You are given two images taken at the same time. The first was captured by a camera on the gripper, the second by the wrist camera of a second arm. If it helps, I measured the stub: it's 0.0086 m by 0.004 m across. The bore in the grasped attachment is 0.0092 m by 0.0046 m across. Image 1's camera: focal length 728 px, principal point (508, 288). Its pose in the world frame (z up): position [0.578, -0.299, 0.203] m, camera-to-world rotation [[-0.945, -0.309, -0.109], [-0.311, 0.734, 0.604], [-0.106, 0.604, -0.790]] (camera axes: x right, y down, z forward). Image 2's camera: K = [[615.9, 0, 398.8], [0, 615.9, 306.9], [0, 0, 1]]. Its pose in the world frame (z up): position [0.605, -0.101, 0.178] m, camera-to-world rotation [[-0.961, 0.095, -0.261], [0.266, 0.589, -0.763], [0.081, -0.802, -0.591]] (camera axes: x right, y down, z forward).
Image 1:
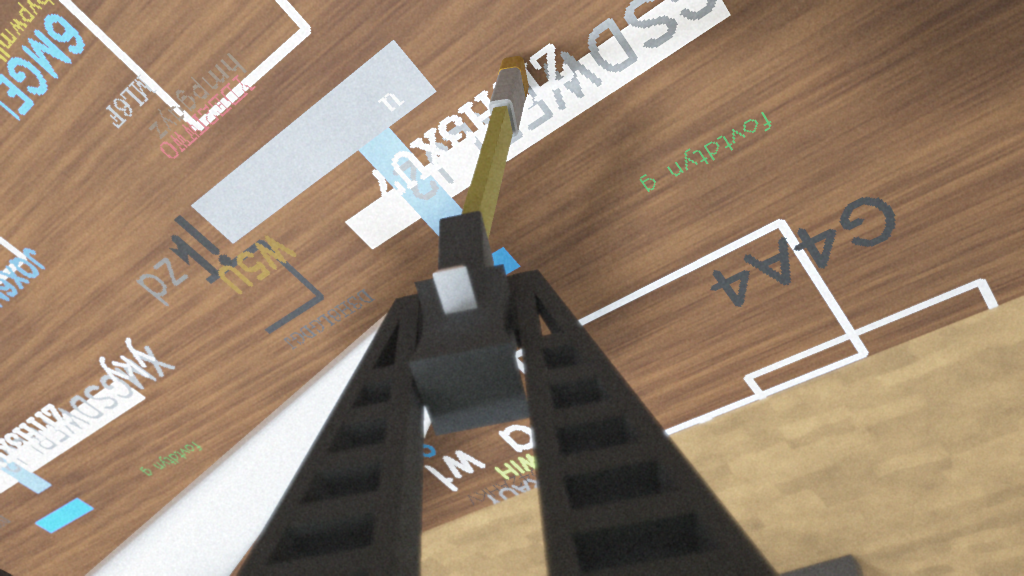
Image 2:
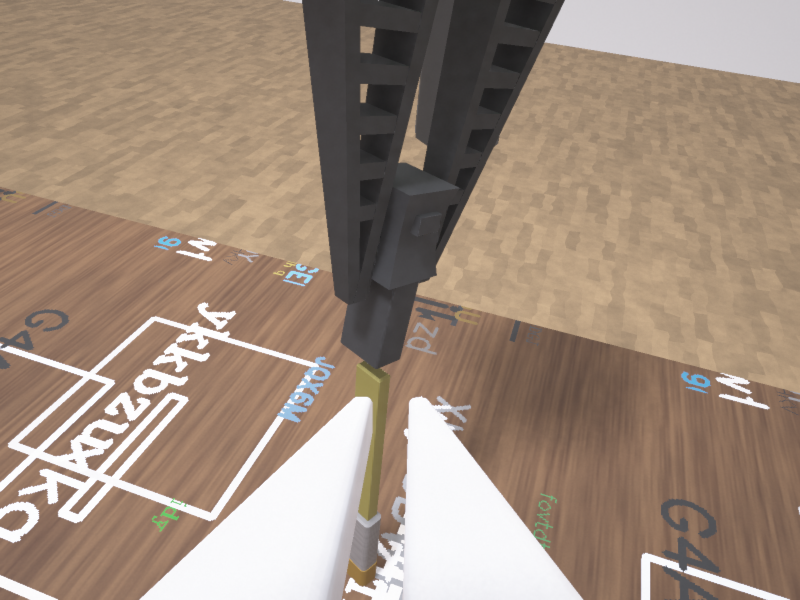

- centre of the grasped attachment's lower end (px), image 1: (467, 241)
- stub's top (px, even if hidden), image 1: (472, 234)
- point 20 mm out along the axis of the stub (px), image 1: (457, 291)
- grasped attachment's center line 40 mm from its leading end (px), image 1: (471, 370)
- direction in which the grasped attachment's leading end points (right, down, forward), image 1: [-0.06, -0.58, 0.81]
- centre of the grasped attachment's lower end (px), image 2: (369, 351)
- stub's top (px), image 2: (373, 368)
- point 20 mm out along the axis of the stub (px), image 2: (378, 304)
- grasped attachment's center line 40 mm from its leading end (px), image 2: (402, 199)
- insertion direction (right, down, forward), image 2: [-0.08, 0.80, 0.59]
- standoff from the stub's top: 0.005 m
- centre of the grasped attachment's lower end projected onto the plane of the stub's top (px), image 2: (368, 365)
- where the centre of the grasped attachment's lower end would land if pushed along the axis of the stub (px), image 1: (470, 228)

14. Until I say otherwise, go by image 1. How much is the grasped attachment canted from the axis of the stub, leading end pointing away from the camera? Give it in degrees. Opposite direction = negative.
4

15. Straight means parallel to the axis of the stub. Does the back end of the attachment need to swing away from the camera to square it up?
Yes

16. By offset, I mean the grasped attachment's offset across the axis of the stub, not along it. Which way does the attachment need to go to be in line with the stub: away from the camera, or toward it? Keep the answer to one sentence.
It needs to go away from the camera.

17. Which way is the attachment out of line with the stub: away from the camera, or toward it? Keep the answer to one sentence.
It is out of line toward the camera.

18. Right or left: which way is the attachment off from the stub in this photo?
It's off to the left.

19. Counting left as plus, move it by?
-1 mm

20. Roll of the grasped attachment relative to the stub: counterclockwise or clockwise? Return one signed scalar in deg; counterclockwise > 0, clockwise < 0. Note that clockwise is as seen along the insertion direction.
0

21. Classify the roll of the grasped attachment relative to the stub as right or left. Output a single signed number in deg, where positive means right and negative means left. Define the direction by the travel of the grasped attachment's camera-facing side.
0

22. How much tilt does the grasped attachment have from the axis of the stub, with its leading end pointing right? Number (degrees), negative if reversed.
-9

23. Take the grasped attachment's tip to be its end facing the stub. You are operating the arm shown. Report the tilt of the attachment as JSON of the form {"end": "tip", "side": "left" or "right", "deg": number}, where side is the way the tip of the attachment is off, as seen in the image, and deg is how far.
{"end": "tip", "side": "left", "deg": 9}

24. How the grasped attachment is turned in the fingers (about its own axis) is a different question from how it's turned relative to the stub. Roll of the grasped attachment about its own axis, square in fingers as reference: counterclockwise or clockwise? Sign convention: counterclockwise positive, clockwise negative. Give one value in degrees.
0
